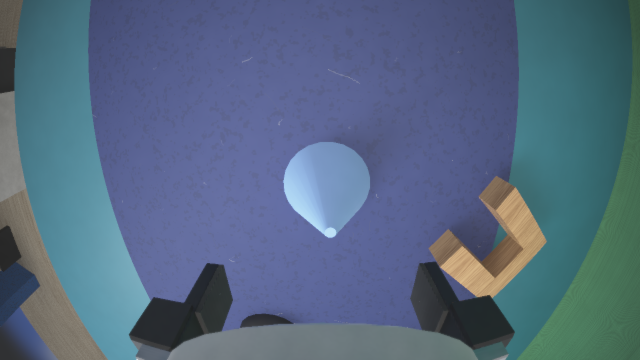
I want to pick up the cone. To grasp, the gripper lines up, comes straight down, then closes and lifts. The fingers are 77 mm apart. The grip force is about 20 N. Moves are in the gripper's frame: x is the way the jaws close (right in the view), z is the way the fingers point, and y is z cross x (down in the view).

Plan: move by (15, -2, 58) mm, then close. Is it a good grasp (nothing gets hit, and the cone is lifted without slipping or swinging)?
Yes
